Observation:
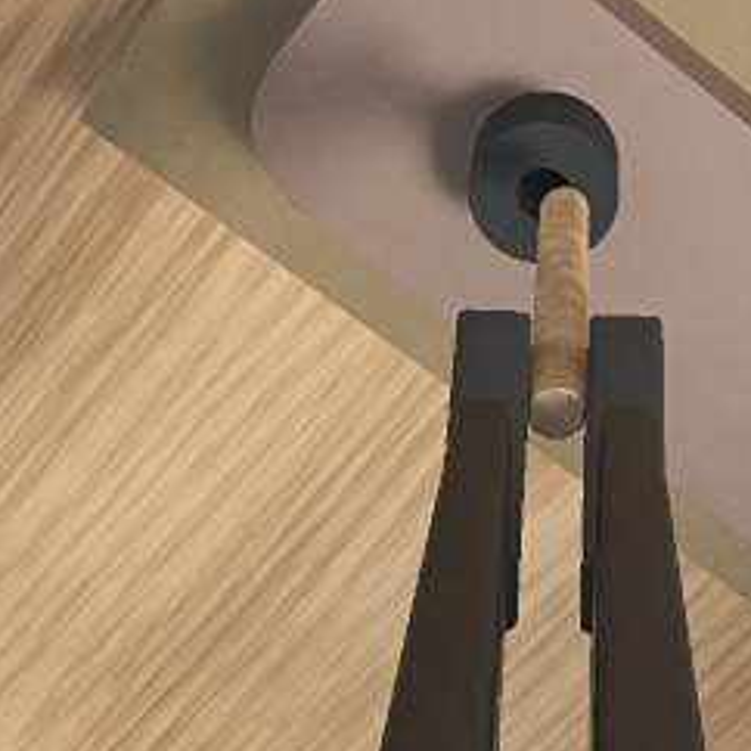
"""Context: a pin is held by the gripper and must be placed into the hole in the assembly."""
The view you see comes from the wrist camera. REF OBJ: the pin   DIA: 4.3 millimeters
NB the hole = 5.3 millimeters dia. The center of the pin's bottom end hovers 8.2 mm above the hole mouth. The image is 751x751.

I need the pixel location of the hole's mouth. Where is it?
(543, 194)
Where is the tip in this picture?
(564, 209)
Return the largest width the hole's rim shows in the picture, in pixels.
56
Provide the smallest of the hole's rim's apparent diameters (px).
52
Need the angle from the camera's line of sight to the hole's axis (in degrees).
21.5
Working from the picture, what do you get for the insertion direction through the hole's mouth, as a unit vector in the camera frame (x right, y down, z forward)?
[0.03, -0.49, 0.87]
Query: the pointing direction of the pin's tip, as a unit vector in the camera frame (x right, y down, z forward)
[0.03, -0.49, 0.87]
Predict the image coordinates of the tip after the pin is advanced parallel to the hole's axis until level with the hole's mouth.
(565, 177)
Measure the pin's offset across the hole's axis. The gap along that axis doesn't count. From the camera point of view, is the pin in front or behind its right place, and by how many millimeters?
In front, 2 mm
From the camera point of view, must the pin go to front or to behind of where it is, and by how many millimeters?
To behind, 2 mm
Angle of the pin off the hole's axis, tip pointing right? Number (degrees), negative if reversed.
-0.1
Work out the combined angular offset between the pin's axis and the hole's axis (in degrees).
0.3
